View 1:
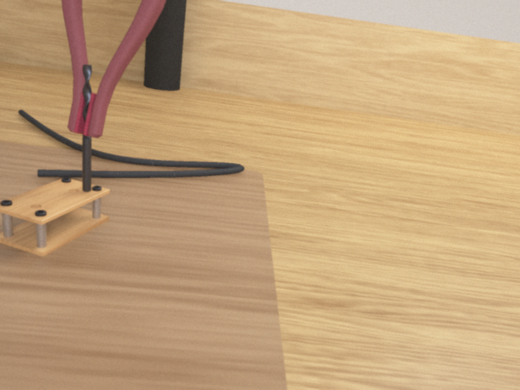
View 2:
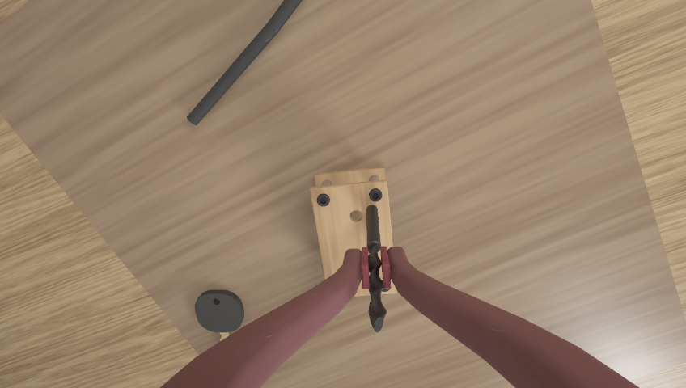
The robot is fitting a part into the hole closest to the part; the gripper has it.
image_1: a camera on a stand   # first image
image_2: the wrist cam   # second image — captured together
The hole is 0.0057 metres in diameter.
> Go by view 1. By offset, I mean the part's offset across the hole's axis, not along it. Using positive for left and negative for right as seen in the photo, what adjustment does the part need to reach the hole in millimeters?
+7.4 mm
